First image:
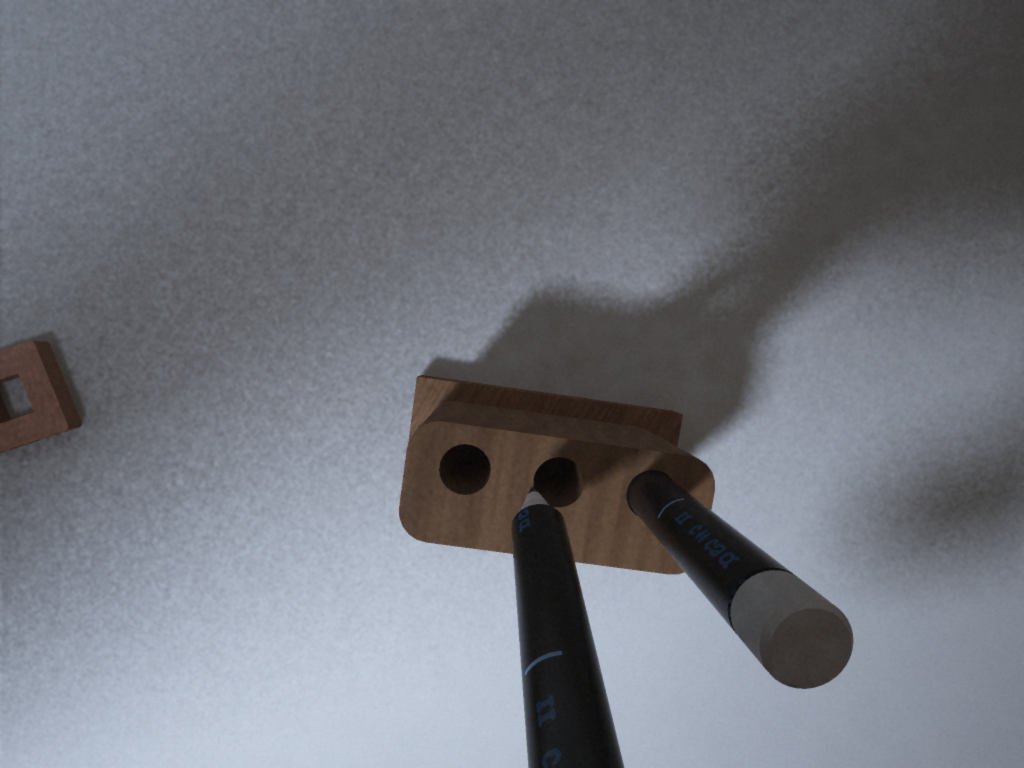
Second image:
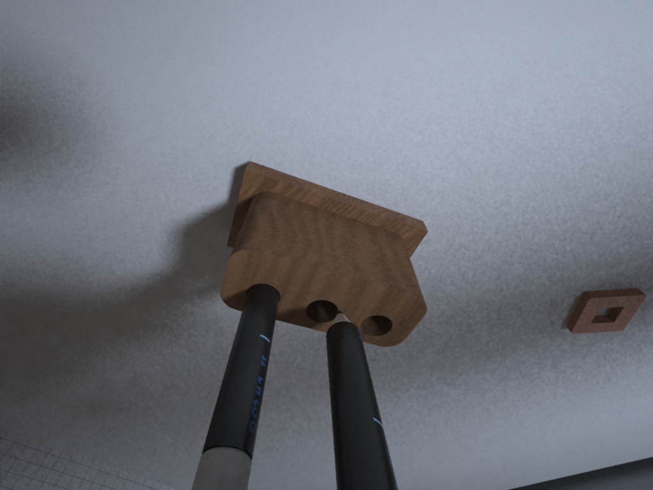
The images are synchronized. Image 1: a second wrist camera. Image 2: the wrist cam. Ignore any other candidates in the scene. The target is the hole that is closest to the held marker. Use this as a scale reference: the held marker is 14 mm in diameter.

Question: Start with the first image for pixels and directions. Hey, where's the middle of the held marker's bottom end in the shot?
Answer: (532, 489)
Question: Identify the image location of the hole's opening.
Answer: (558, 482)
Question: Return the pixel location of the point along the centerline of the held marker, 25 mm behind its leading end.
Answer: (541, 545)
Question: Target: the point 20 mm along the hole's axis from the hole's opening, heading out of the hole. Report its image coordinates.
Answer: (569, 504)
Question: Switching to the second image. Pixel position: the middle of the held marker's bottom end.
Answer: (339, 311)
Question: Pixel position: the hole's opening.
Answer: (322, 311)
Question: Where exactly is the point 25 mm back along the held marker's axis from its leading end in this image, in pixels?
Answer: (345, 347)
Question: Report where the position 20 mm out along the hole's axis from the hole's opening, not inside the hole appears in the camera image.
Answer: (321, 348)
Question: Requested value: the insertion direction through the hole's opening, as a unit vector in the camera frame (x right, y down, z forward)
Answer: [0.01, -0.58, 0.81]
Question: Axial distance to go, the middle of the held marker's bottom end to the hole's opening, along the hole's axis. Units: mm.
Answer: 0.3 mm
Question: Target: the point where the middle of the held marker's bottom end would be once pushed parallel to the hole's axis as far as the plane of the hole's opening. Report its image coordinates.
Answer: (339, 311)
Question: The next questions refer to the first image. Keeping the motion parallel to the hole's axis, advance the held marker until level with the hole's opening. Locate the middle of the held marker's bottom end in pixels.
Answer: (532, 489)
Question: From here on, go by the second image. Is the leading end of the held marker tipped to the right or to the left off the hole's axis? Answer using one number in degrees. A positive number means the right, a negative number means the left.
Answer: -3
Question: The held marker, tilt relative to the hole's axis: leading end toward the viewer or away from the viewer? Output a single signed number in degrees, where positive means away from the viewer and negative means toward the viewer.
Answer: 15
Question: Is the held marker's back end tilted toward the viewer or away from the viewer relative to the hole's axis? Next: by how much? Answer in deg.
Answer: 15° toward
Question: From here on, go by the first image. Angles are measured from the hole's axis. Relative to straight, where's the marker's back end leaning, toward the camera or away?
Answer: It's leaning away from the camera.
